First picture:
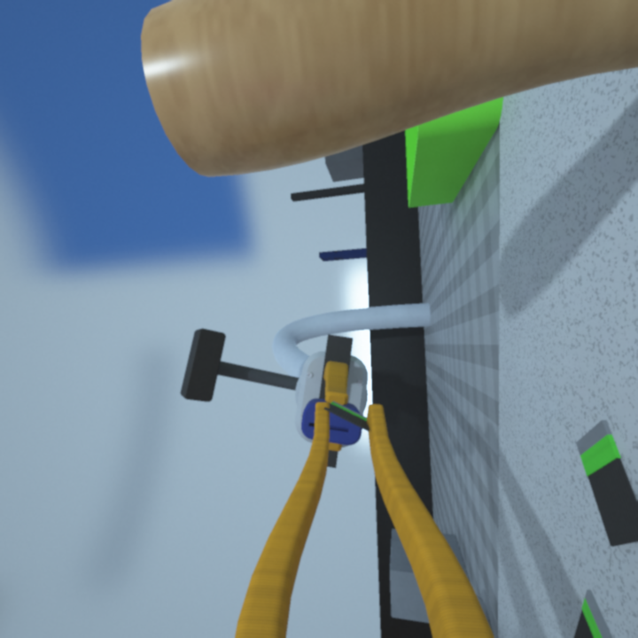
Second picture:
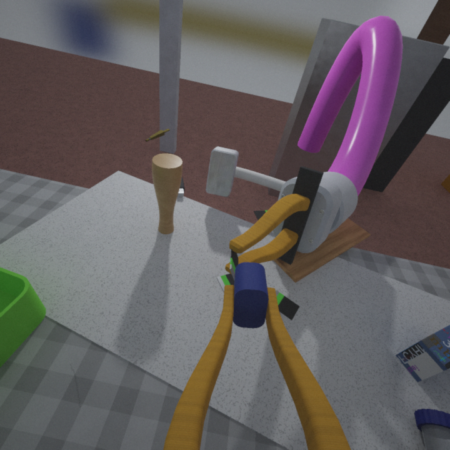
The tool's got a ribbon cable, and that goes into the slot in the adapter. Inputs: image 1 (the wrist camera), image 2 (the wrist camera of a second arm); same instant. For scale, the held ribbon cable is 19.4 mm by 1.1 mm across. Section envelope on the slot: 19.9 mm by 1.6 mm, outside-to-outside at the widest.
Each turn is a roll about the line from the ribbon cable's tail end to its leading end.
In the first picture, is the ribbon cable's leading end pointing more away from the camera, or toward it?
Away

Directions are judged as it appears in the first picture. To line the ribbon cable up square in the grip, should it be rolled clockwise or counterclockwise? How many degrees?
Counterclockwise, 23°

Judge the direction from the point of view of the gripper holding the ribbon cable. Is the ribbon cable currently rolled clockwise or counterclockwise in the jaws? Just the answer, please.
Clockwise

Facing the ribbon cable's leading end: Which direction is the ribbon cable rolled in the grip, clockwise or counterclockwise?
Counterclockwise

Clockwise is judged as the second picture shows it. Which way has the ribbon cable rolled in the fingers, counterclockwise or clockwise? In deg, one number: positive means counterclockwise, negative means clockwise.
23
